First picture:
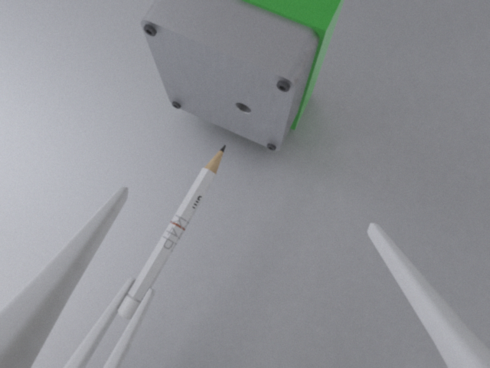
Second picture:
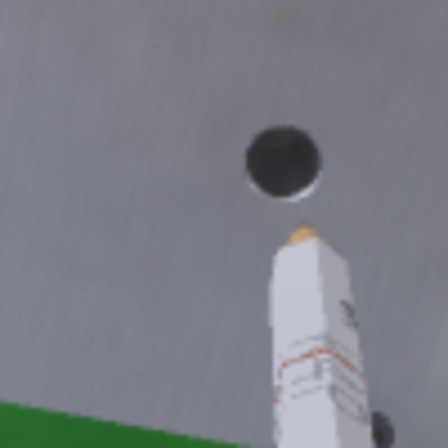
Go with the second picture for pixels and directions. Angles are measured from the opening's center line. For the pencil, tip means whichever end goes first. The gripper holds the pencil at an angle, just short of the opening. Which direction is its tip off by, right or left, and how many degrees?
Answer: Right, 2 degrees

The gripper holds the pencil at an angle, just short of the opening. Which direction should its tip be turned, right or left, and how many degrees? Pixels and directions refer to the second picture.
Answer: Left, 2 degrees

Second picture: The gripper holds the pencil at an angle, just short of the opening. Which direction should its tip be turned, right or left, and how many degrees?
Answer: Left, 2 degrees
